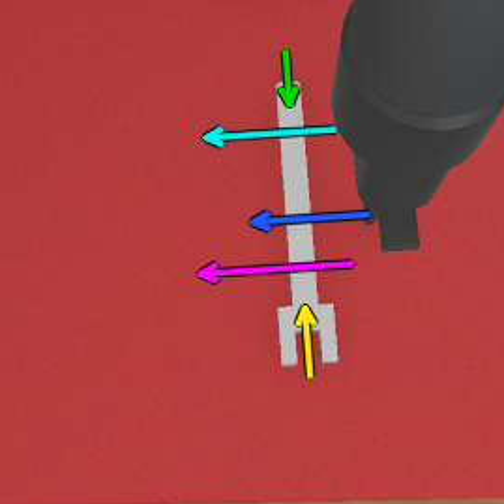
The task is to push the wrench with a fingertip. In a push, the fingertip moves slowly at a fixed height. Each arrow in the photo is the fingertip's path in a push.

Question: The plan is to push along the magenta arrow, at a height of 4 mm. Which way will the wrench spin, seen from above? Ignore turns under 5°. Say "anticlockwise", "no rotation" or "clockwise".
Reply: clockwise

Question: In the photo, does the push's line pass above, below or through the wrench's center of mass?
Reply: Below it

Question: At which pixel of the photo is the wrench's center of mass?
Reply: (299, 232)

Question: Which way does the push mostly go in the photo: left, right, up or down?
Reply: left

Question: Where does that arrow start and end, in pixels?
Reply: From (351, 264) to (200, 273)
